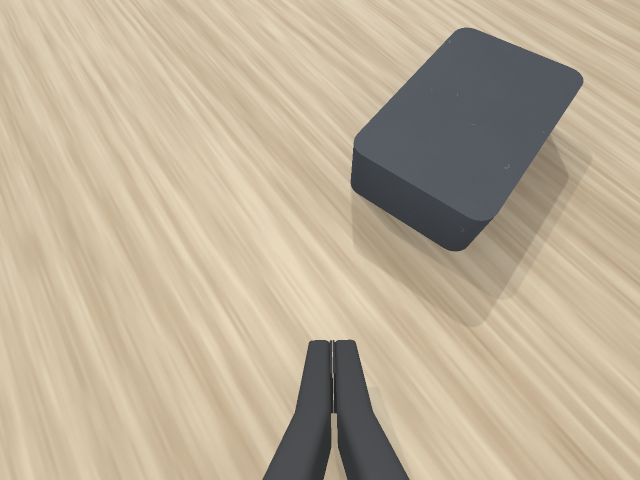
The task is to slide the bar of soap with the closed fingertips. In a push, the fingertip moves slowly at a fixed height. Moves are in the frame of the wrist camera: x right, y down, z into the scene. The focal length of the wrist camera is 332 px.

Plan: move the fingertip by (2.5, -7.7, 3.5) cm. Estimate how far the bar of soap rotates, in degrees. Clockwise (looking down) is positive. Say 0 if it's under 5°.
17

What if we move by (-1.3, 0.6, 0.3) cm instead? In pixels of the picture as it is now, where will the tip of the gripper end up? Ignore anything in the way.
(292, 372)

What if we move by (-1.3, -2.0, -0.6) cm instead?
(289, 300)
